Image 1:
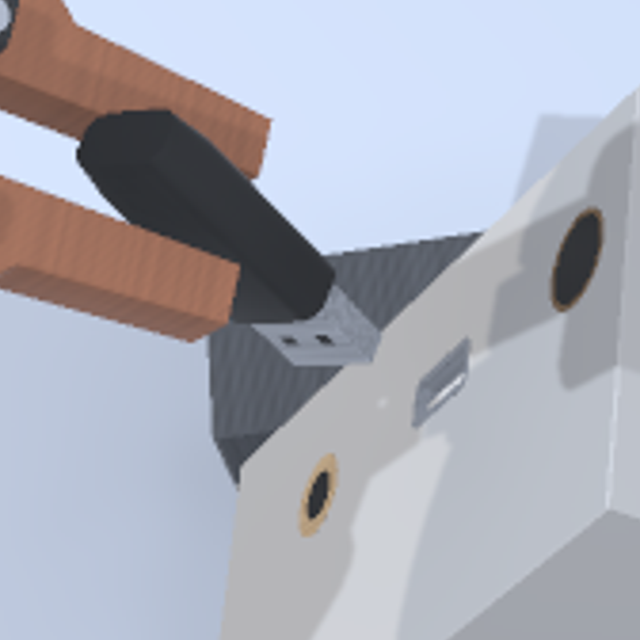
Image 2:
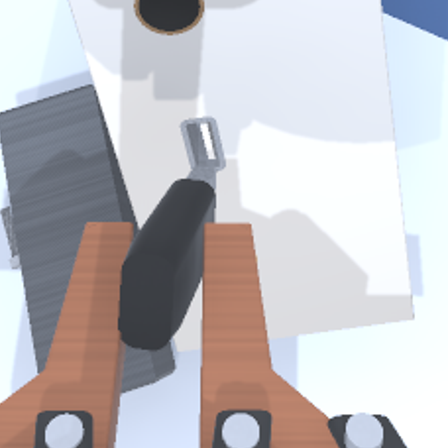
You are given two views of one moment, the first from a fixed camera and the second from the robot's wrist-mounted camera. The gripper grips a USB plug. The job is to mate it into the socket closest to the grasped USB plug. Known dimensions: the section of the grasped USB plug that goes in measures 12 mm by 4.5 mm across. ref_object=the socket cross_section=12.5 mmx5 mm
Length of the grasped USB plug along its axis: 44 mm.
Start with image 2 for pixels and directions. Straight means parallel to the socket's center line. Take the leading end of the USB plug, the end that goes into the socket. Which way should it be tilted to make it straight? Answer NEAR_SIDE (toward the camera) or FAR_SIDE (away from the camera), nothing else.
NEAR_SIDE
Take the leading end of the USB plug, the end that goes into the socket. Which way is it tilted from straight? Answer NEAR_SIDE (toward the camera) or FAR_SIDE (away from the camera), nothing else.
FAR_SIDE
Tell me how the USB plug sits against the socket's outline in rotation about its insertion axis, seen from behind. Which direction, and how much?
Clockwise, 11 degrees
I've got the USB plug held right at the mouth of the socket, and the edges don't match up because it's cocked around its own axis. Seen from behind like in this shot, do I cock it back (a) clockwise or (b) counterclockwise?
b
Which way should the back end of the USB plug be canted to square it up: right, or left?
It should be canted right.
